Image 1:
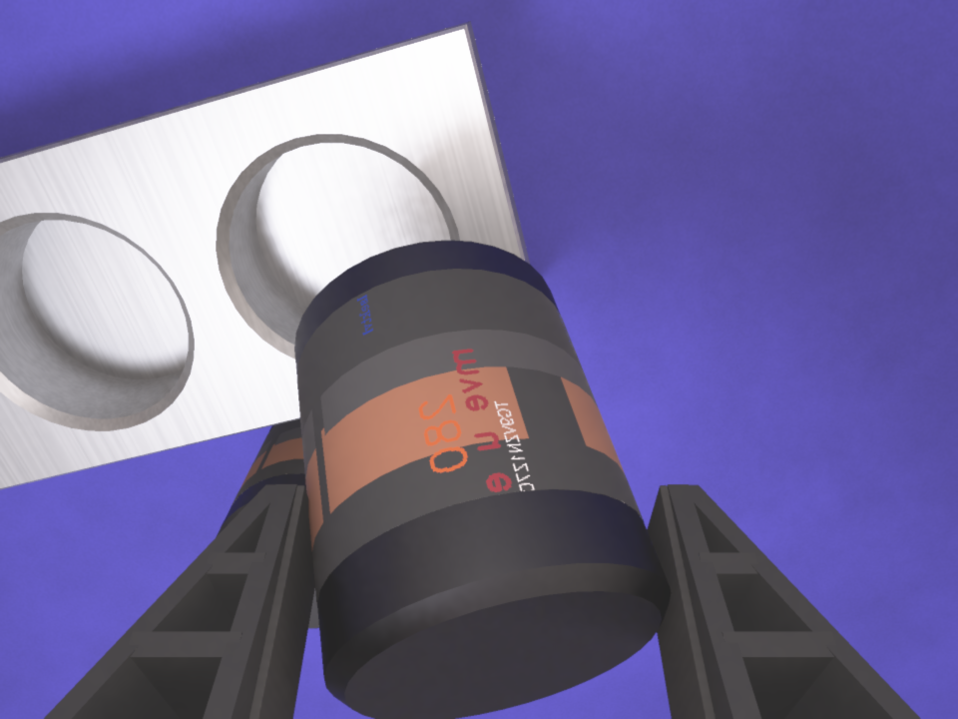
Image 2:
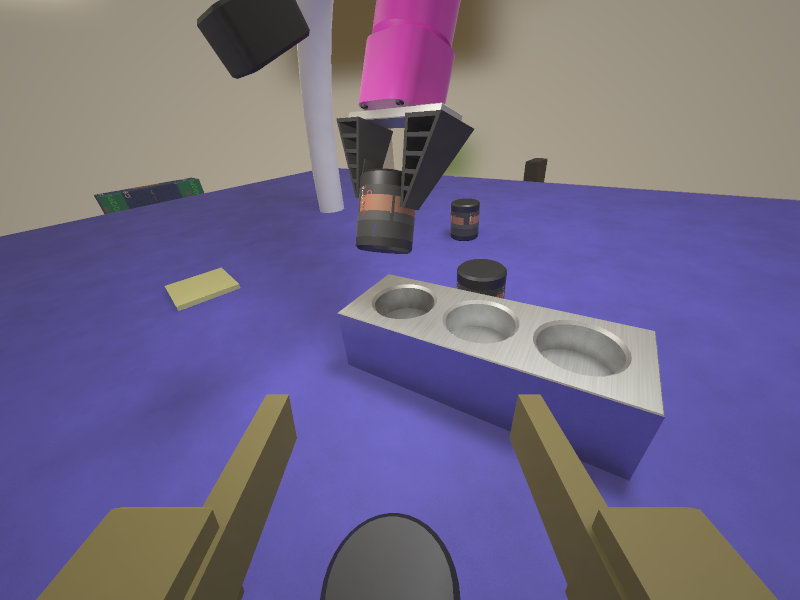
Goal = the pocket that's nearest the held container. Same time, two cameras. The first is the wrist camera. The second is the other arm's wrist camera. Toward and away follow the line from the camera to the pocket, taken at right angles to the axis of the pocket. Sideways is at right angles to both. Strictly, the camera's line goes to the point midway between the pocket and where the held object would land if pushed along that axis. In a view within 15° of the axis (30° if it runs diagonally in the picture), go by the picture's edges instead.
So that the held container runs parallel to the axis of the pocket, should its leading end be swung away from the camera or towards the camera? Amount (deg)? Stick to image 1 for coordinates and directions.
Away, 19°
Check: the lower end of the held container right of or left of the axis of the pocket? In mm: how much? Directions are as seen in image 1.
Right, 18.4 mm
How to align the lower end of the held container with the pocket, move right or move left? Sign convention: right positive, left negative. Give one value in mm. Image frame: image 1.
-18.4
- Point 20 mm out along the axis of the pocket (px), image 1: [319, 295]
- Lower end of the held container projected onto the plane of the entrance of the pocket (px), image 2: [388, 291]
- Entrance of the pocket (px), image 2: [404, 300]
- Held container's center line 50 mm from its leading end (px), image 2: [389, 180]
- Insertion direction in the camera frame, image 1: [0.00, -0.43, 0.90]
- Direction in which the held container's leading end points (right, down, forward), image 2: [-0.08, 0.99, 0.08]
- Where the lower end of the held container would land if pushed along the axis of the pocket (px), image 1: [438, 267]
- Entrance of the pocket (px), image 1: [339, 260]
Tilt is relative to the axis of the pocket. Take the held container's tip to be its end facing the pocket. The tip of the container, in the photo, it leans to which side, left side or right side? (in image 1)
left
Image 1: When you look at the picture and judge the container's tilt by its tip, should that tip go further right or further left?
The tip should go further right.
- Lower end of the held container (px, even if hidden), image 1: [426, 332]
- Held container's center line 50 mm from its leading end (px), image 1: [502, 645]
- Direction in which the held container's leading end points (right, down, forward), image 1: [-0.22, -0.75, 0.62]
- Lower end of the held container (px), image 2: [383, 251]
